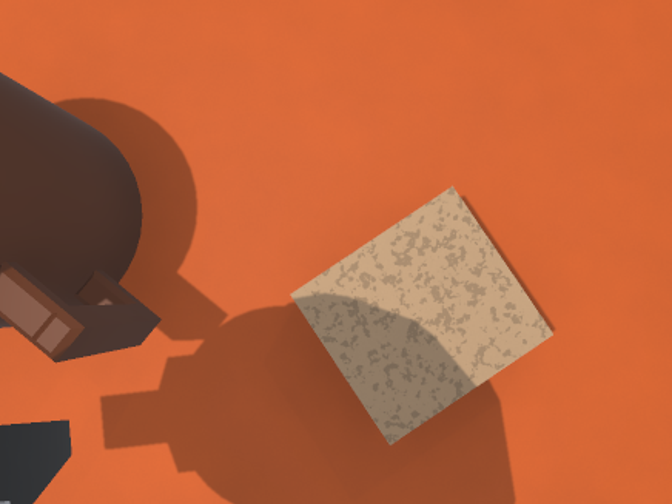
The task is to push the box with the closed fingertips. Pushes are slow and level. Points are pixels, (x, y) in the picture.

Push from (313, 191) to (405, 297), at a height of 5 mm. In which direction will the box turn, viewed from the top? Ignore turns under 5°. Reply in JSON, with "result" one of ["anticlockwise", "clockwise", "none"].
{"result": "none"}
